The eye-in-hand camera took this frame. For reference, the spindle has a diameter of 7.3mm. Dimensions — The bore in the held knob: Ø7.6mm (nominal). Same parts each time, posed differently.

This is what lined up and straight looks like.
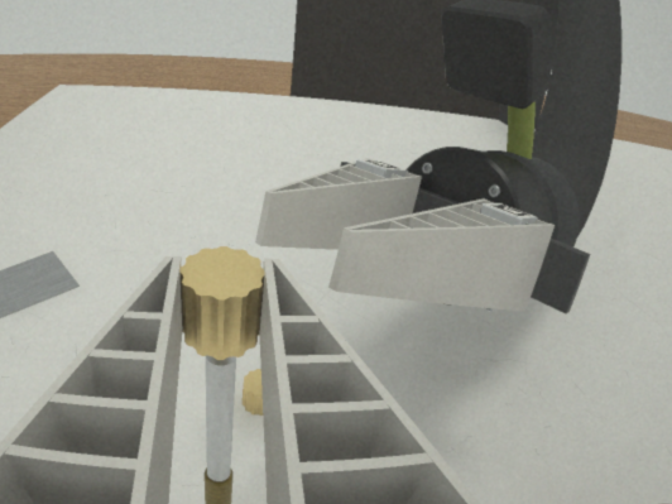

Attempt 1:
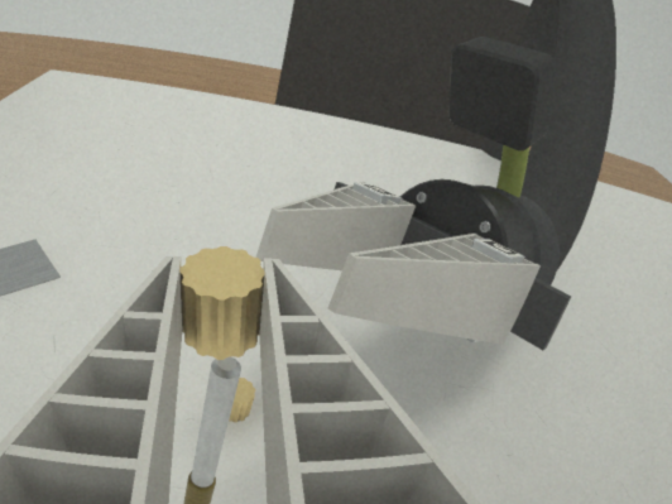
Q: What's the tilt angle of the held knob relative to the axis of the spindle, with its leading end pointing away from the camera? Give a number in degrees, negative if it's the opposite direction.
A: 1
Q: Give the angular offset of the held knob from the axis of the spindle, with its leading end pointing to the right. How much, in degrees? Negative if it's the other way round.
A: 6
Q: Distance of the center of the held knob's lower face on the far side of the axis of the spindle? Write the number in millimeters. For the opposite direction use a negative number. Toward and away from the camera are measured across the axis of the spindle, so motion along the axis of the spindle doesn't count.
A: 0
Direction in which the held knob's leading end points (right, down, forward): [-0.03, 0.86, 0.50]

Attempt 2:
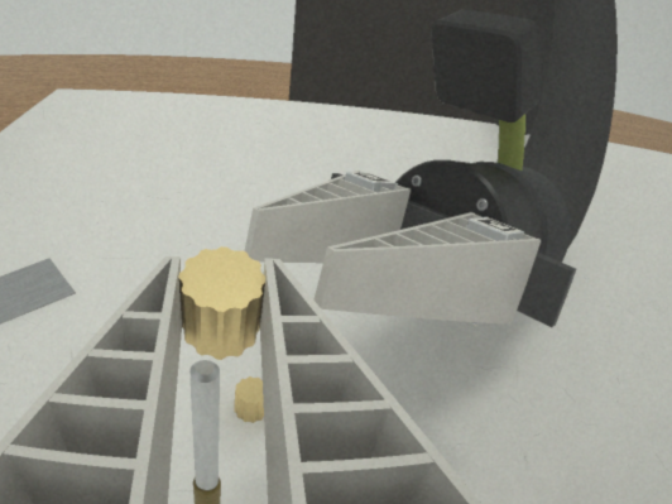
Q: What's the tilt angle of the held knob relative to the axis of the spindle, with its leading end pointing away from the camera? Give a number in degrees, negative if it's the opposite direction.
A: 9
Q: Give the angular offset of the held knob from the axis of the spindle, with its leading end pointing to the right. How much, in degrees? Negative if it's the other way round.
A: 0
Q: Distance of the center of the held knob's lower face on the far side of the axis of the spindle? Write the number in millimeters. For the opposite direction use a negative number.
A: 1
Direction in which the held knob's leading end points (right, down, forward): [-0.04, 0.77, 0.64]

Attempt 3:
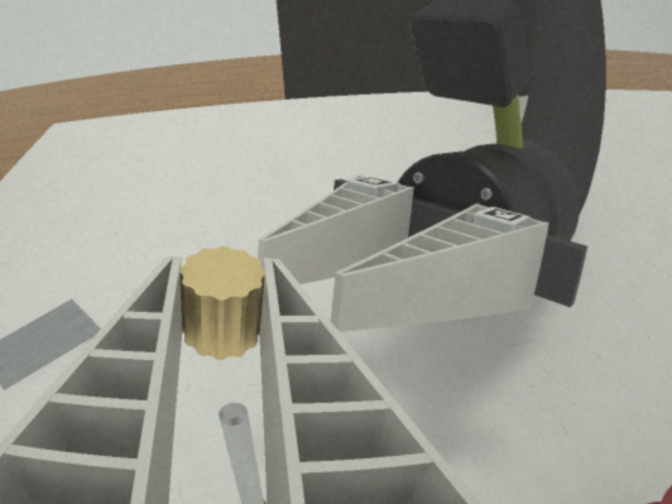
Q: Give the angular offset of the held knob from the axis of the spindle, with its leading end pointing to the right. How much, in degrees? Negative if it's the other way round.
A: -8
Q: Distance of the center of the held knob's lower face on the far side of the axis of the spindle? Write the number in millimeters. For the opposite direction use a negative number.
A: 5
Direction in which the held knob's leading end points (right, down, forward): [-0.03, 0.86, 0.50]

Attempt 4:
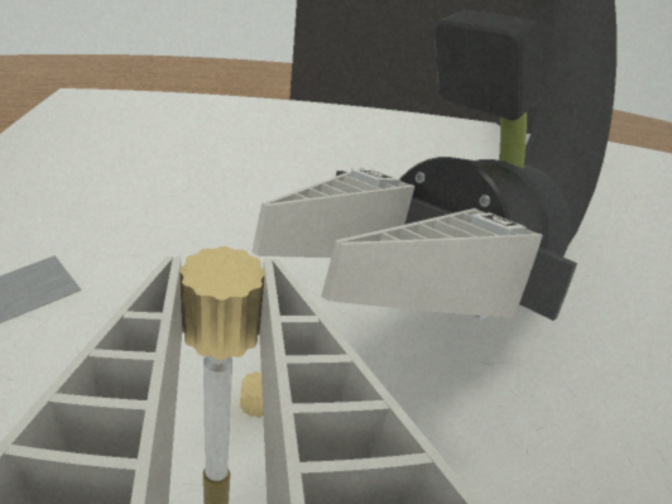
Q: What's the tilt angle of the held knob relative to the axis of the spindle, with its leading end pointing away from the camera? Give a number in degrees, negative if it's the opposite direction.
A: 0
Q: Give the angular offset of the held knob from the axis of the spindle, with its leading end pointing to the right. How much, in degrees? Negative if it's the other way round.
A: 0
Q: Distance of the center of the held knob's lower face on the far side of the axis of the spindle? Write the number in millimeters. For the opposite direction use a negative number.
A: -4
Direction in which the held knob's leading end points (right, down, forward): [-0.03, 0.86, 0.50]

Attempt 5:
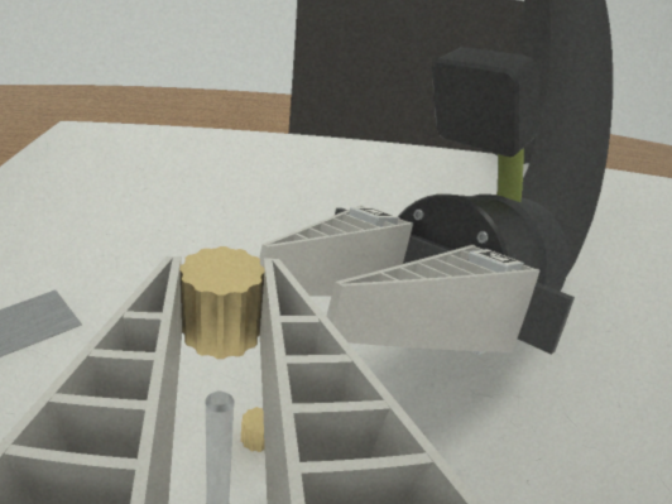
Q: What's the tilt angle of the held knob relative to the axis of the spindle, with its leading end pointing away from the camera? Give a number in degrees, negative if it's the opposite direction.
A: 0
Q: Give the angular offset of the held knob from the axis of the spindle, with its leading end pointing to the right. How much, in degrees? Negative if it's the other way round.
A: 0
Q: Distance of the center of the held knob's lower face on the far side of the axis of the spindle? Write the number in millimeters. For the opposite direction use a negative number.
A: 0
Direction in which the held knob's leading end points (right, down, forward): [-0.02, 0.89, 0.45]

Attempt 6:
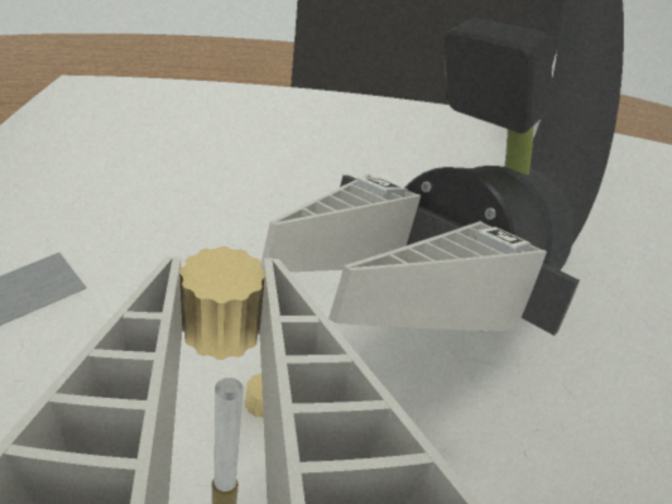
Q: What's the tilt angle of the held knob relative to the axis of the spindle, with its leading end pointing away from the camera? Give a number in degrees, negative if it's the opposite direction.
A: 0
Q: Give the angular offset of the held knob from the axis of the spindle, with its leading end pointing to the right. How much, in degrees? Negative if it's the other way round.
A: 0
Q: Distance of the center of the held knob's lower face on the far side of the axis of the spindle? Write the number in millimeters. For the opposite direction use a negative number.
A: 0
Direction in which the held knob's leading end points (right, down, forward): [-0.03, 0.84, 0.54]

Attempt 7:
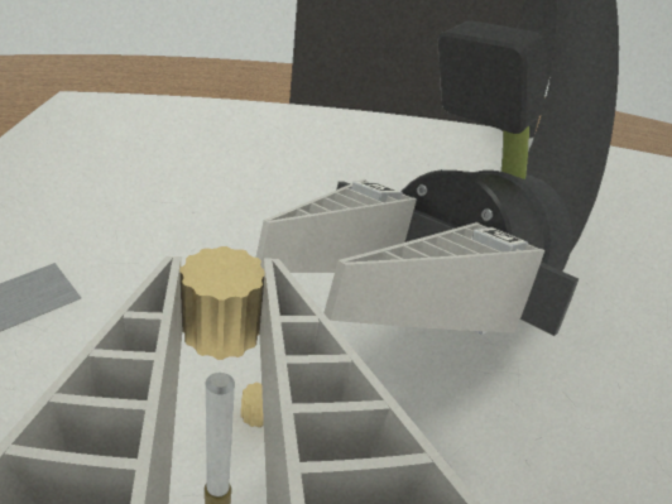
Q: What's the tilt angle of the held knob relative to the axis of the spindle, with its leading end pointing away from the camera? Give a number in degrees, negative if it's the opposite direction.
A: 0
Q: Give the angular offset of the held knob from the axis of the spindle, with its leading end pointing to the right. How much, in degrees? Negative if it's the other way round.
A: 0
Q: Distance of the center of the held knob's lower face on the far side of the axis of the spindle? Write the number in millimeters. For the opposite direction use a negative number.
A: 0
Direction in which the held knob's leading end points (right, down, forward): [-0.04, 0.86, 0.50]
